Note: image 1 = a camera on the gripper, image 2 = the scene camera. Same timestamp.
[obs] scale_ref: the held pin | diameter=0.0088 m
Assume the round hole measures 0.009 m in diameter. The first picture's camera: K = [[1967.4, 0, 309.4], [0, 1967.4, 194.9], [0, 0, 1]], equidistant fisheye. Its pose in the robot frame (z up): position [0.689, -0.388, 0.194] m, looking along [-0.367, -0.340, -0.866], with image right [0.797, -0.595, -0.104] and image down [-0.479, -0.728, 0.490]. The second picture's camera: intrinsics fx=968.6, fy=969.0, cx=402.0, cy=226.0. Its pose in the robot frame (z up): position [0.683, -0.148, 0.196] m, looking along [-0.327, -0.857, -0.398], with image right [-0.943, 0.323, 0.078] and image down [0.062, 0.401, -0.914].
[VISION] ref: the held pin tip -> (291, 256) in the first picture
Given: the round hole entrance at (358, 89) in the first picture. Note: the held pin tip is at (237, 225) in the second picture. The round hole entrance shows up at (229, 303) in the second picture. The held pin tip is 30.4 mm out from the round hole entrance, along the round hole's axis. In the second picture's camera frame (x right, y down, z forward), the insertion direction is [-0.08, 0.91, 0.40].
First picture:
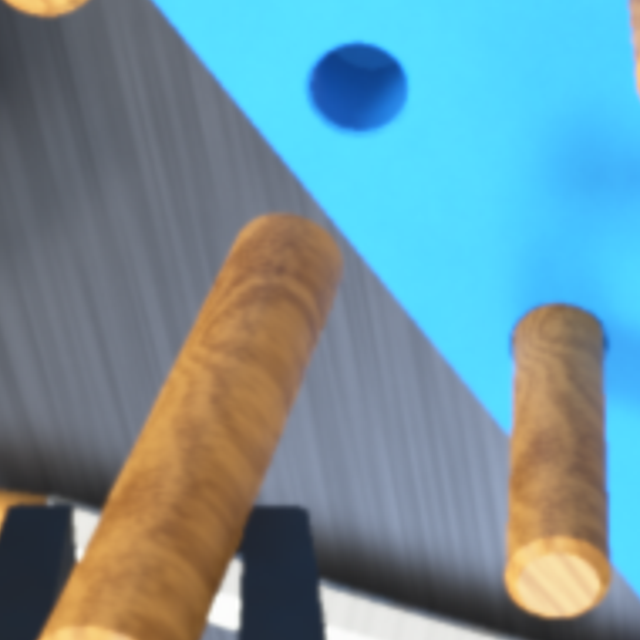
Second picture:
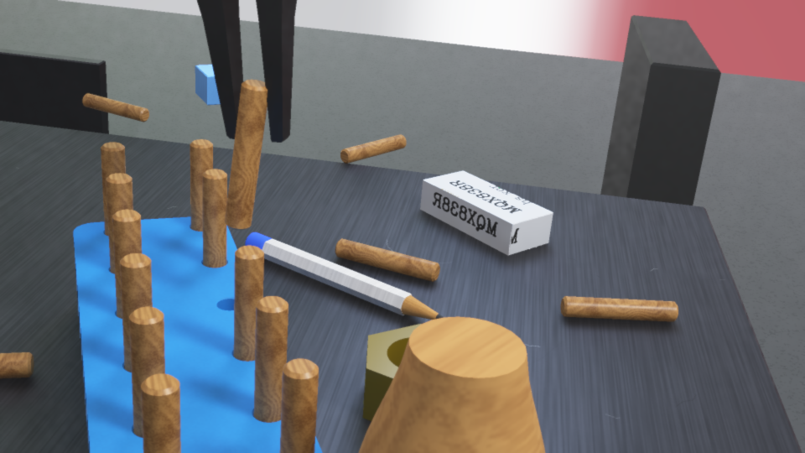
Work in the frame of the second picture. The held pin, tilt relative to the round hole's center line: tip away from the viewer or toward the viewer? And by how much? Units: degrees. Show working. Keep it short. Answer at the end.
Tip at (237, 225)
30 mm back along its center line: (248, 142)
If it were straight, that would be at (238, 139)
The difference has a component of 1.4 px toward the viewer
At about 1.02 px/mm, that's 1.4 / 1.02 = 1.4 mm
Its back end leans asin(1.4 / 30) = 3° that way, so its tip points away from the viewer
Answer: away, 3 deg
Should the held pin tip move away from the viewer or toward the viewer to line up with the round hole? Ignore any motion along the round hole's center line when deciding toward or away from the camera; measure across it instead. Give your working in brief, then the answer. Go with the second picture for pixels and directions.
The second picture: tip at (237, 225), round hole at (229, 303)
The first picture: tip at (291, 256), round hole at (358, 89)
Let g be the gap along the axis, d the offset away from the second picture's camera, and s the offset to the right in the second picture
s ≈ 2.3 mm
In the second picture it looks 25.9 mm out along the axis: 0.88 g + 0.48 d = 25.9
In the first picture it looks -2.8 mm across the axis (right is positive): 0.58 d - 0.82 s = -2.8
Solving: g = 30.3 mm, d = -1.6 mm
Answer: away
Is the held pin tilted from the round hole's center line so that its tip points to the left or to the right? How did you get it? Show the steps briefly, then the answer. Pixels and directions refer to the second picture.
Tip at (237, 225)
30 mm back along its center line: (248, 142)
If it were straight, that would be at (238, 139)
The difference has a component of 9.9 px to the right
At about 3.16 px/mm, that's 9.9 / 3.16 = 3.1 mm
Its back end leans asin(3.1 / 30) = 6° that way, so its tip points to the left
Answer: left
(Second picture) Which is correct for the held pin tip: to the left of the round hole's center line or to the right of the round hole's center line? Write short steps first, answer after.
Tip at (237, 225), round hole at (229, 303)
Gap along the axis ≈ 30.4 mm
Pushed straight in, it lands at (236, 305)
Its miss has a component of 6.8 px to the right
Scale that way ≈ 2.93 px/mm
Offset = 6.8 / 2.93 = 2.3 mm
Answer: right
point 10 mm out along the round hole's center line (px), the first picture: (349, 140)
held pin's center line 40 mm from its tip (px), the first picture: (145, 586)
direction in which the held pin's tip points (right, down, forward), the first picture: [0.22, -0.49, 0.85]
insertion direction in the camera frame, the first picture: [0.10, -0.49, 0.87]
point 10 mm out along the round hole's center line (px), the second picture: (230, 277)
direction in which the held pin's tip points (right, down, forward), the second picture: [-0.19, 0.89, 0.42]
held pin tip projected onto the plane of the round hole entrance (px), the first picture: (328, 84)
